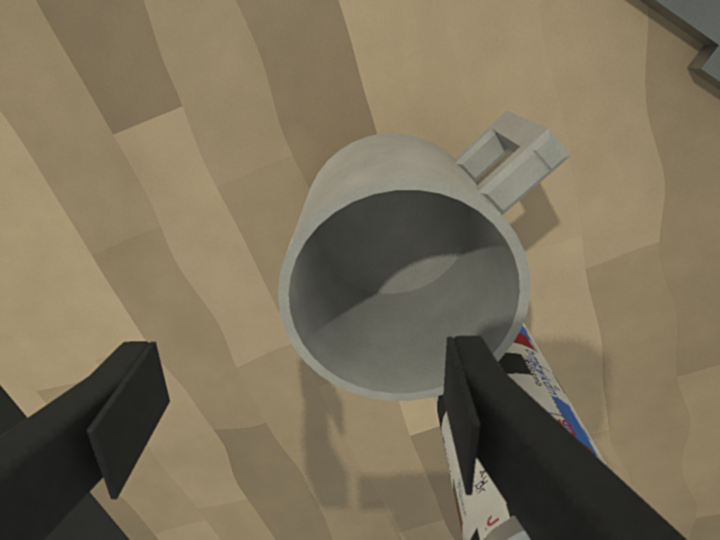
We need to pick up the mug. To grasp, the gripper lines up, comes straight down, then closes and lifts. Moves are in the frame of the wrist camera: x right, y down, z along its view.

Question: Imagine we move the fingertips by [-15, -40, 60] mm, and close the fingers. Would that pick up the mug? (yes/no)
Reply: yes

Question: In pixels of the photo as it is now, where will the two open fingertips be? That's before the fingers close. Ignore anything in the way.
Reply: [185, 246] and [381, 242]

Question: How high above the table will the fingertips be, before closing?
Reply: 36 mm

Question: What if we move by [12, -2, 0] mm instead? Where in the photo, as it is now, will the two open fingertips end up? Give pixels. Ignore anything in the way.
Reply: [205, 365] and [485, 361]
